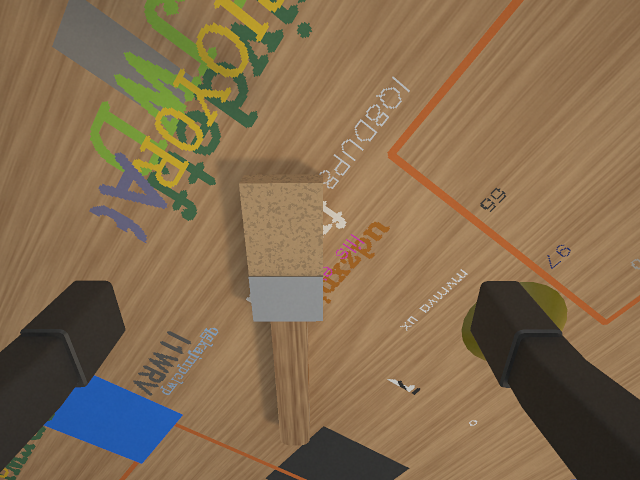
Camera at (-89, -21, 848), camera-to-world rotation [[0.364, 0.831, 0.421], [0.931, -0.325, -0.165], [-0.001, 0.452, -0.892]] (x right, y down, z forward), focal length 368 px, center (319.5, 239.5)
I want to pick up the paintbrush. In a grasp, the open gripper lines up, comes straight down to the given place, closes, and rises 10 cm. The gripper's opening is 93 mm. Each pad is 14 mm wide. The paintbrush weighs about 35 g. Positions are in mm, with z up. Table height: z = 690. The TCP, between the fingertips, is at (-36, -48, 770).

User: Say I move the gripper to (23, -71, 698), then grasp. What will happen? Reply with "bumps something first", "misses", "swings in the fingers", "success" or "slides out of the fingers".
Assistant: success
